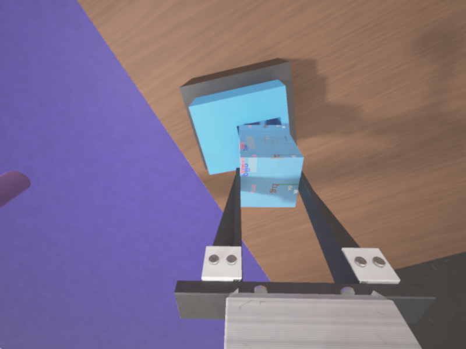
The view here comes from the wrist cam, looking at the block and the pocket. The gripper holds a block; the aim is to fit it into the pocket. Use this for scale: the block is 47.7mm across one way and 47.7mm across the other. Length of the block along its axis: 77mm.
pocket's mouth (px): [261, 141]
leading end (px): [260, 145]
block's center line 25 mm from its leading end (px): [262, 155]
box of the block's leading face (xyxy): [238, 124, 284, 164]
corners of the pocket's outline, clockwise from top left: [236, 126], [280, 117], [285, 156], [244, 163]
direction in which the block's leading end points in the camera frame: [0.02, -0.49, 0.87]
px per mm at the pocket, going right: 0.9
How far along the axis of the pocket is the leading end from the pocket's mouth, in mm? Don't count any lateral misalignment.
Hard to tell from this far: roughly 0 to 13 mm. A closer look would help.
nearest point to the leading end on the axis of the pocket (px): [262, 144]
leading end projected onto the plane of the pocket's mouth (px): [259, 142]
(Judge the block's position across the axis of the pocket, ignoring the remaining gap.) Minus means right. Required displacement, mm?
-2 mm
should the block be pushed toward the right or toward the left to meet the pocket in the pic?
toward the right
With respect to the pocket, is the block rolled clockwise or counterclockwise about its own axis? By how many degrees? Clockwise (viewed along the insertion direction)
12° clockwise
